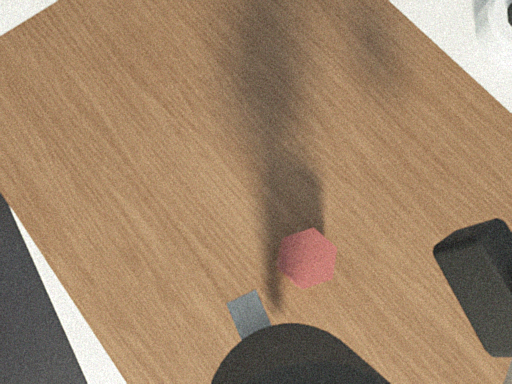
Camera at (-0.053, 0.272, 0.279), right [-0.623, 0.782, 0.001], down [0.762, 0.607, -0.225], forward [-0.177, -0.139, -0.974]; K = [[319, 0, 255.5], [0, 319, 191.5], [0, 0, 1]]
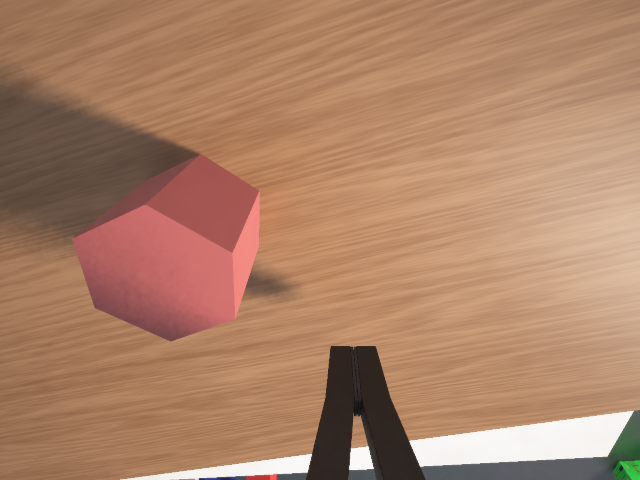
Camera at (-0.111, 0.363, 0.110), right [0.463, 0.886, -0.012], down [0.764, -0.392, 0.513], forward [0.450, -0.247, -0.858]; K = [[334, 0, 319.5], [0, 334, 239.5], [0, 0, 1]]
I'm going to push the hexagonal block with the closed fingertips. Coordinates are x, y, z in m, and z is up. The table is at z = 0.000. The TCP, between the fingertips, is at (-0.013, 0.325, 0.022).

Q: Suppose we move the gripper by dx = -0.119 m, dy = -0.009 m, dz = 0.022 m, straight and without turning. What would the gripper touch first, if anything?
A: The hexagonal block
